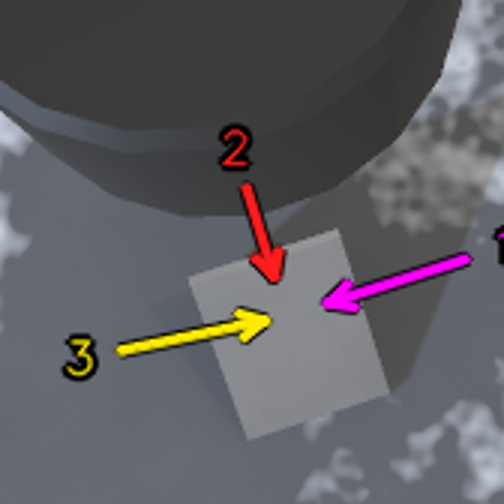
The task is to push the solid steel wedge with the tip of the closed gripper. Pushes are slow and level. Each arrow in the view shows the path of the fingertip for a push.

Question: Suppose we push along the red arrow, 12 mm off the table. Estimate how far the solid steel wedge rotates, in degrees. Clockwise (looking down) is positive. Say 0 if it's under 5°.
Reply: 0
